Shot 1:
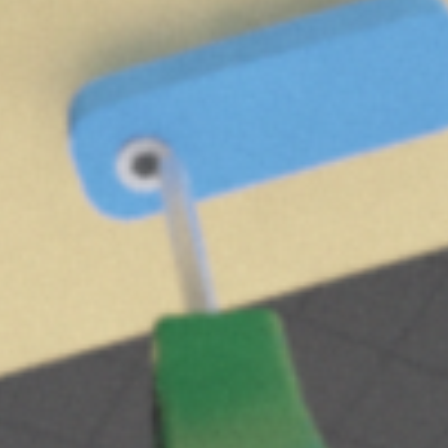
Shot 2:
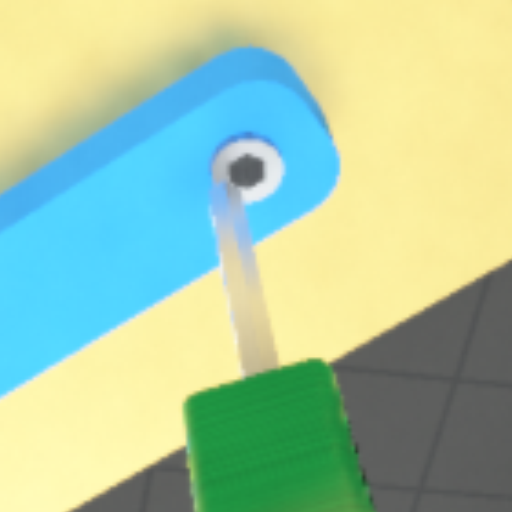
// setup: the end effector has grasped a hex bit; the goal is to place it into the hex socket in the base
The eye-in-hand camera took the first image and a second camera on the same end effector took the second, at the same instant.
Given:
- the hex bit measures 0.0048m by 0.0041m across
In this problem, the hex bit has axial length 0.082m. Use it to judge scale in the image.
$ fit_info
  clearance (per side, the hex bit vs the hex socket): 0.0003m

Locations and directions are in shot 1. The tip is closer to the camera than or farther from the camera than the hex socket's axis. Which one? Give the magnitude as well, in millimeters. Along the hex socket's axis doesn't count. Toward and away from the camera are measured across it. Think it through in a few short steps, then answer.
Shot 1: tip at x=170, y=167, hex socket at x=146, y=165
Shot 2: tip at x=224, y=195, hex socket at x=247, y=171
Let g be the gap along the axis, d the offset away from shot 1's camera, and s the offset to the right in shot 1
s ≈ 3.8 mm
In shot 1 it looks 1.0 mm out along the axis: 0.49 g + 0.87 d - 0.02 s = 1.0
In shot 2 it looks 2.4 mm out along the axis: 0.49 g - 0.85 d + 0.21 s = 2.4
Solving: g = 2.7 mm, d = -0.3 mm
Final answer: closer, 0.3 mm
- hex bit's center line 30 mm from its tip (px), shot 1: x=193, y=272
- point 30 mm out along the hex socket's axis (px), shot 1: x=164, y=269
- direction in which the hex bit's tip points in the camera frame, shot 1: [-0.05, -0.63, 0.77]
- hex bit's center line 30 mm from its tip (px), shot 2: x=251, y=324
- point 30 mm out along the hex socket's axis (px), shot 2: x=277, y=296
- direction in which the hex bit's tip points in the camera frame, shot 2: [-0.05, -0.63, 0.77]
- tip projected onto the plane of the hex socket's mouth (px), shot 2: x=222, y=185
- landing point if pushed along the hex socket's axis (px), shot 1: x=169, y=159
